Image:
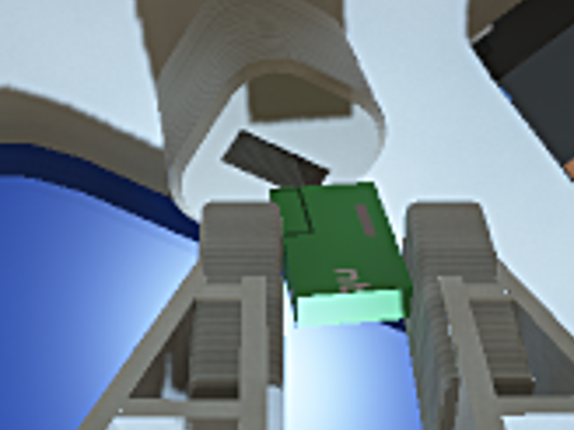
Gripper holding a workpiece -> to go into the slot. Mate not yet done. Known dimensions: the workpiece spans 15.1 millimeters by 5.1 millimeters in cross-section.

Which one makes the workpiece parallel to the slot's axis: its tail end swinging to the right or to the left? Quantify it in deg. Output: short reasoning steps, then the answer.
Tip at (321, 199)
20 mm back along its center line: (348, 285)
If it were straight, that would be at (349, 282)
The difference has a component of 1.8 px to the left
At about 7.65 px/mm, that's 1.8 / 7.65 = 0.2 mm
Its tail end leans asin(0.2 / 20) = 1° that way, so its tip points to the right
=> 1° right
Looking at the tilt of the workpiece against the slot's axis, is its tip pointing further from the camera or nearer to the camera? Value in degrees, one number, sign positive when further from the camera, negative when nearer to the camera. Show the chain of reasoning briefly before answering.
Tip at (321, 199)
20 mm back along its center line: (348, 285)
If it were straight, that would be at (349, 282)
The difference has a component of 2.2 px further from the camera
At about 5.92 px/mm, that's 2.2 / 5.92 = 0.4 mm
Its tail end leans asin(0.4 / 20) = 1° that way, so its tip points nearer to the camera
=> -1
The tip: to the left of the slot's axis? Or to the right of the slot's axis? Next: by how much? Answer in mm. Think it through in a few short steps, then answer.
Tip at (321, 199), slot at (276, 165)
Gap along the axis ≈ 9.6 mm
Pushed straight in, it lands at (309, 165)
Its miss has a component of 32.3 px to the right
Scale that way ≈ 6.65 px/mm
Offset = 32.3 / 6.65 = 4.9 mm
=> 4.9 mm right
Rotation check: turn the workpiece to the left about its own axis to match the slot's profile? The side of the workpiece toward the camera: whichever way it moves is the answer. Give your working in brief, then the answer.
Across its tip, its midline runs from (269, 203) to (372, 196)
Matched to the slot, that would run from (277, 179) to (363, 218)
So it's rolled about 31° to the left
=> no
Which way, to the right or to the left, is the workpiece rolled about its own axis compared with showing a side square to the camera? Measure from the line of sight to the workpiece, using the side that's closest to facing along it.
right
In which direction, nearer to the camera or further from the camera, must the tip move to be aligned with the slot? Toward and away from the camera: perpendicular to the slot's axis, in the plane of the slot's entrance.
nearer
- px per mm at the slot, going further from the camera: 5.6
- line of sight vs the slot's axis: 33°
